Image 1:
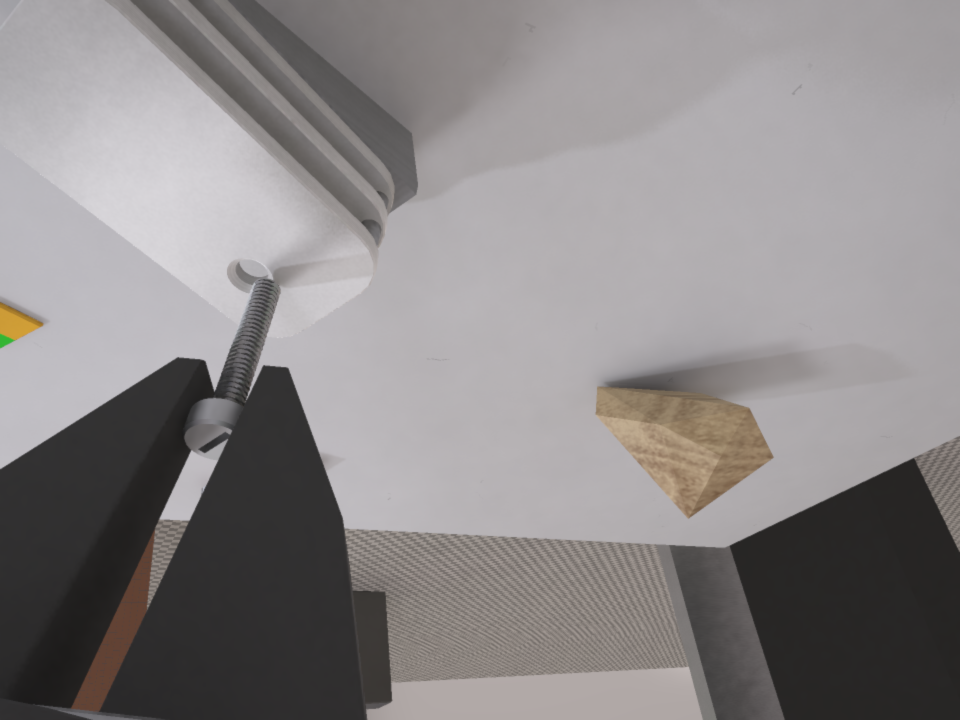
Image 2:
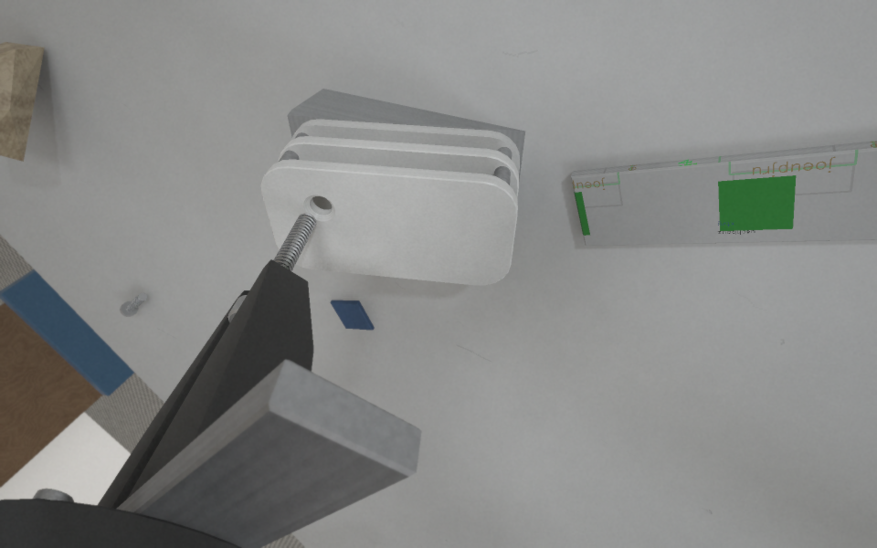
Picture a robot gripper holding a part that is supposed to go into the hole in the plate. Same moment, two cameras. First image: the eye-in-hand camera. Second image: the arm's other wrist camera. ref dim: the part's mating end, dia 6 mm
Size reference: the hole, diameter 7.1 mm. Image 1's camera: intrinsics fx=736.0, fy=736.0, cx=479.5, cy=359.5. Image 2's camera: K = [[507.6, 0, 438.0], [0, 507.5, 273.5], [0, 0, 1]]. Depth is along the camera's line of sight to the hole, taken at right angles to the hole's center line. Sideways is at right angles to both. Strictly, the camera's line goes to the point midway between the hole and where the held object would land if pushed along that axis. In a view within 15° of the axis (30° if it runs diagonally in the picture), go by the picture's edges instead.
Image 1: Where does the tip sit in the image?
(267, 287)

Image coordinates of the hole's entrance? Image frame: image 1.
(250, 276)

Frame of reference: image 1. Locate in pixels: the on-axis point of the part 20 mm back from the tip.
(245, 352)

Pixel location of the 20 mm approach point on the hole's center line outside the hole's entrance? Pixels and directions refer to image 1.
(222, 339)

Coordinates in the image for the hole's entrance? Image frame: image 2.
(319, 208)

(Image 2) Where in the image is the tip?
(307, 220)

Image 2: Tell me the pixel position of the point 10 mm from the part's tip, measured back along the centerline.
(296, 241)

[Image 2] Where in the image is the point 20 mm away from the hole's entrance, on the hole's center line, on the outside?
(297, 250)

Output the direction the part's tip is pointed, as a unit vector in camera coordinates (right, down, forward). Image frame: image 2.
[0.17, -0.70, 0.70]

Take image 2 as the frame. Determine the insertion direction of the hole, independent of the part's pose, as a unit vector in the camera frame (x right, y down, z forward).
[0.14, -0.68, 0.72]

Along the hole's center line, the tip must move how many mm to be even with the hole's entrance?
3 mm

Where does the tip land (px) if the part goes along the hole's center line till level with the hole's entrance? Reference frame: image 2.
(310, 214)

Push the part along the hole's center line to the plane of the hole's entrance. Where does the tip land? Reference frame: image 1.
(270, 280)

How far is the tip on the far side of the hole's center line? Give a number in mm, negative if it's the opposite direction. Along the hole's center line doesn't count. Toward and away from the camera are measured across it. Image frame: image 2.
4

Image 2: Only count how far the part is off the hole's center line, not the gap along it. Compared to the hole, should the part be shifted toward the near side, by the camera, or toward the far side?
Toward the near side, 4 mm.

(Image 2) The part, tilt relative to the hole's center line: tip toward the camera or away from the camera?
Toward

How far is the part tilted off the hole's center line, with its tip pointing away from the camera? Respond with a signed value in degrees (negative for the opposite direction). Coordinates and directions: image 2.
-2

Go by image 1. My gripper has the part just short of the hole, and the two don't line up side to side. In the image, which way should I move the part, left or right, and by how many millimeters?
Left, 4 mm

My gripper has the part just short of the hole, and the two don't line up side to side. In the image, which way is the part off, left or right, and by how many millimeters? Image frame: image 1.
Right, 4 mm
